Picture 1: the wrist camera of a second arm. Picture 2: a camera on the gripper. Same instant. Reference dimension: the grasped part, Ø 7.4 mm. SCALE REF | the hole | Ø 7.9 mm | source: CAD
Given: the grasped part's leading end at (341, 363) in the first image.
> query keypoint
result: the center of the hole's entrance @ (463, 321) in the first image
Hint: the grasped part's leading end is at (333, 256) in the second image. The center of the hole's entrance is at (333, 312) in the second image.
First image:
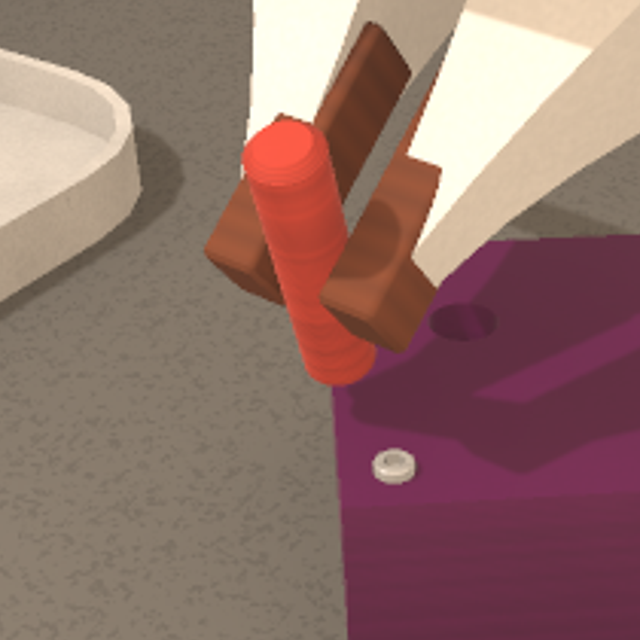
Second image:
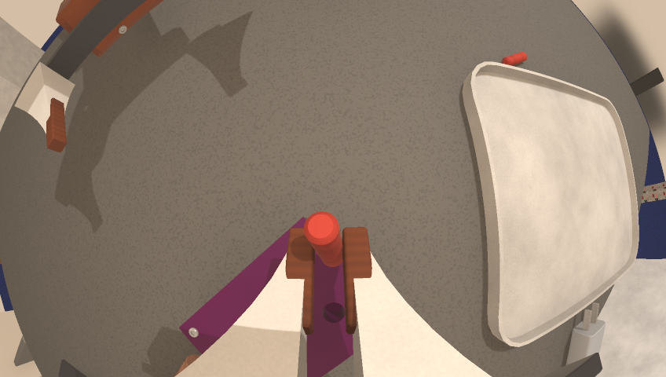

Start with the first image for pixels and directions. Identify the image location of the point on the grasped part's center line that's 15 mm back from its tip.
(314, 262)
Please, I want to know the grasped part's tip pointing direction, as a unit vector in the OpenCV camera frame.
[0.12, 0.45, 0.88]
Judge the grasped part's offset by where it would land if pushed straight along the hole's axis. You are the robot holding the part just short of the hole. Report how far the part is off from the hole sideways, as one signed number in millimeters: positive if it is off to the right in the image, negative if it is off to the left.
-13.0 mm
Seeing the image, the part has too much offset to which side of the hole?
The left
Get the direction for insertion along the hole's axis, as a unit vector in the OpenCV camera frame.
[0.00, 0.72, 0.69]
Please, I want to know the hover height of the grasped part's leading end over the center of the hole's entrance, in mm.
5.7
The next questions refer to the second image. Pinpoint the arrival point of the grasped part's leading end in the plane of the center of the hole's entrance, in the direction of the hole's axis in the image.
(332, 254)
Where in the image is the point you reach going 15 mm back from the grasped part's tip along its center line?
(328, 244)
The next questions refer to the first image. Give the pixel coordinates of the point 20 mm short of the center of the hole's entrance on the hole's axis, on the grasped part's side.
(465, 151)
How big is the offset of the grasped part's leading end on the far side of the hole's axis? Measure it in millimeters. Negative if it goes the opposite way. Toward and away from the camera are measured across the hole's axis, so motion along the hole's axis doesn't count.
-17.0
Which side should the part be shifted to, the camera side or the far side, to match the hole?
The far side, 17.0 mm.
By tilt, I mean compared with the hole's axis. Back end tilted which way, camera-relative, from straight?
Toward the camera.
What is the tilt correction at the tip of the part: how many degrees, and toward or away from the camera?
19° toward the camera
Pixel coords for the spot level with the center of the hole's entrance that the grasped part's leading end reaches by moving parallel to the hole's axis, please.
(344, 410)
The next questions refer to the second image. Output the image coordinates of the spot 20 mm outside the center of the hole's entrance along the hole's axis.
(335, 337)
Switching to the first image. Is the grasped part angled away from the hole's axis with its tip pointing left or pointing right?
right
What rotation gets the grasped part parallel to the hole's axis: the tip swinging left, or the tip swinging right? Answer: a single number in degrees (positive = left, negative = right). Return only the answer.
7
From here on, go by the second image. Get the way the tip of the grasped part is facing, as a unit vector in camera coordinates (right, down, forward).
[0.09, 0.47, 0.88]
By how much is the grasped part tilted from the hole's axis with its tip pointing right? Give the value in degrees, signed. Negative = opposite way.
6
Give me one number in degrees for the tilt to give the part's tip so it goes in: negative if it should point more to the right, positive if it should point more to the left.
+6°
